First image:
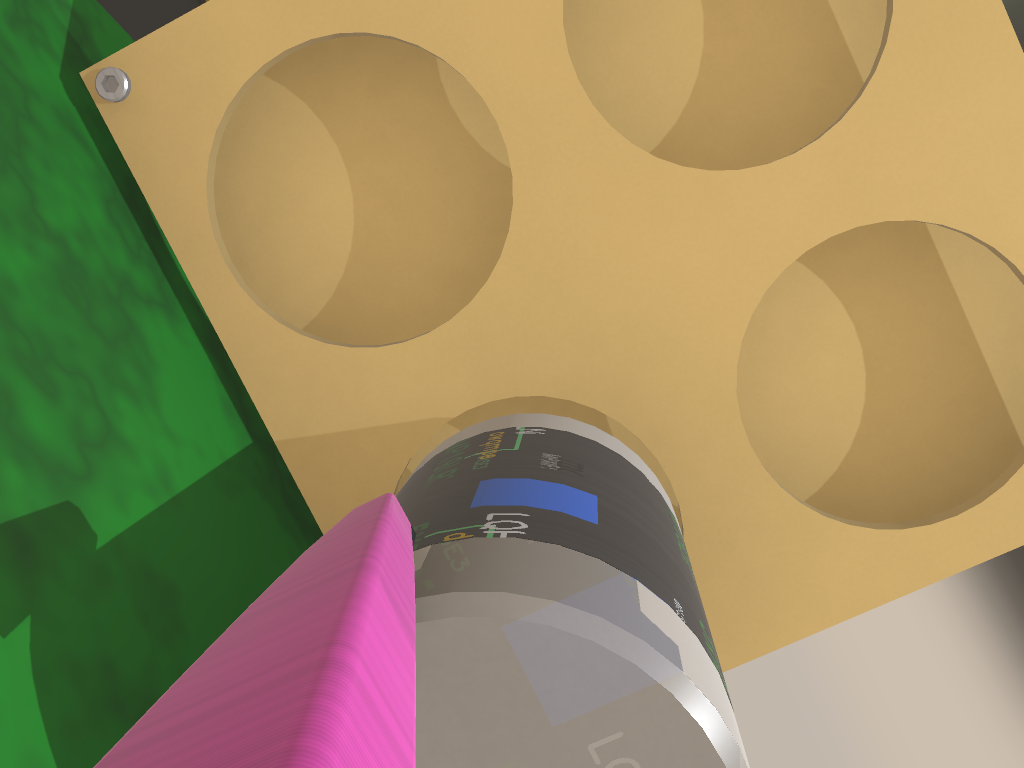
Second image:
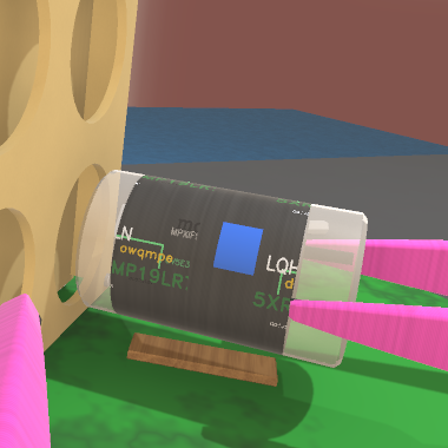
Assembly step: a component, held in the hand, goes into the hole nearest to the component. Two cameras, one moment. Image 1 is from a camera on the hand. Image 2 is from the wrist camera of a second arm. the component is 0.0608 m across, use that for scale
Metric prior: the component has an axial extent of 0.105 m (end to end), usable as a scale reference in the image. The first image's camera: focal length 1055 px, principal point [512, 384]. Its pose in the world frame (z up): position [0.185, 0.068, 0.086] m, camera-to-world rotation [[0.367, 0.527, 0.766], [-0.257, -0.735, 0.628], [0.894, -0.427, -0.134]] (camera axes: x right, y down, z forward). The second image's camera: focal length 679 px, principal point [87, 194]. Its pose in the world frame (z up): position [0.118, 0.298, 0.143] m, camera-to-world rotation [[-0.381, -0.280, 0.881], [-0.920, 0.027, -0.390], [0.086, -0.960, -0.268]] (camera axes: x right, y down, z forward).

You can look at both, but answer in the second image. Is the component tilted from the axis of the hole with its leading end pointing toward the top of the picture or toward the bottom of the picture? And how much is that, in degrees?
0.0°
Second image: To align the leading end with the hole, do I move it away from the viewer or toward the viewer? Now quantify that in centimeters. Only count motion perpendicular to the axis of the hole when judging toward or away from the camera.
0.05 cm toward
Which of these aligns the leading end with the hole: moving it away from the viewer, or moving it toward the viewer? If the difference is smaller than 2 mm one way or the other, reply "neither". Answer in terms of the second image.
neither
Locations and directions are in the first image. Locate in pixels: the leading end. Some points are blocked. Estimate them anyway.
[533, 556]
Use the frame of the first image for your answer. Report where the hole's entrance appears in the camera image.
[533, 542]
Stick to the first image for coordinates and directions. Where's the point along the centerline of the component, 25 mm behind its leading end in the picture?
[526, 599]
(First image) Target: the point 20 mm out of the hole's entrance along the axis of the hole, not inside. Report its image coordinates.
[528, 574]
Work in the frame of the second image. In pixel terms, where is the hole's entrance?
[84, 234]
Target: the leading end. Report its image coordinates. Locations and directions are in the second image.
[100, 237]
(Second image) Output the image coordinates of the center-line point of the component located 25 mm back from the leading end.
[155, 249]
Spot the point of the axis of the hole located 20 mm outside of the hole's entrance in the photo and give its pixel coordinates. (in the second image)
[127, 243]
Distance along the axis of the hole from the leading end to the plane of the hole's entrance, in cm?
0.75 cm
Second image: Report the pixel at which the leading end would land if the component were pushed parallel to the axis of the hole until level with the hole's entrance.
[84, 234]
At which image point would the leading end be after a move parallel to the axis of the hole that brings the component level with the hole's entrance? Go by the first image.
[535, 544]
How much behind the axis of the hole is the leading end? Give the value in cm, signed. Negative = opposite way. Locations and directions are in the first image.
0.04
